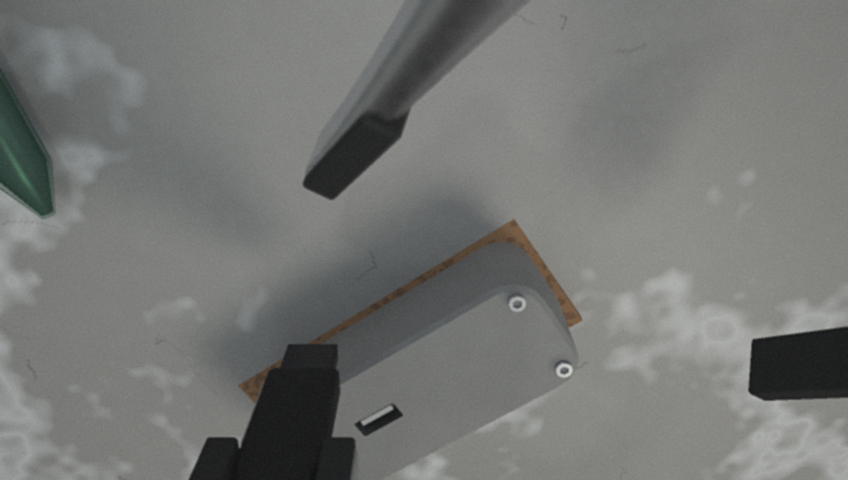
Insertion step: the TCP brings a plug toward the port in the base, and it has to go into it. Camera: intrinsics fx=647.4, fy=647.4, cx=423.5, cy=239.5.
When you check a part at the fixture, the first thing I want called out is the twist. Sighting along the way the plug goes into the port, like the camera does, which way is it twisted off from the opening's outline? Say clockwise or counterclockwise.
clockwise

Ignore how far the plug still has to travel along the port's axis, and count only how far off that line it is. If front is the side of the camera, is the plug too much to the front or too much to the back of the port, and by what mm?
Too much to the front, 20.4 mm.

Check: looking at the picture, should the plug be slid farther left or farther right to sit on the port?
Farther right

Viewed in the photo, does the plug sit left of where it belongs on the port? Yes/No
Yes
